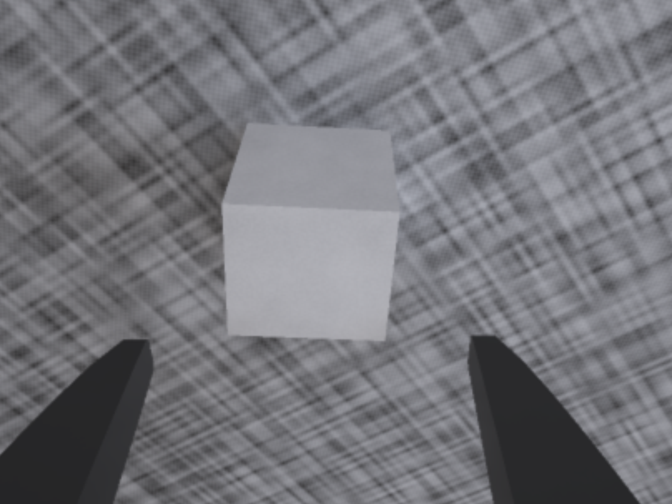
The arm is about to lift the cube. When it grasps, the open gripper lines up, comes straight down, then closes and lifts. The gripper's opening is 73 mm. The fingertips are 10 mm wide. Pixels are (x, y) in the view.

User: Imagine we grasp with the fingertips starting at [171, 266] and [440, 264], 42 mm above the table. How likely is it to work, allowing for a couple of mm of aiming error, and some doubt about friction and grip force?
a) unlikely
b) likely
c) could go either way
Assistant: c
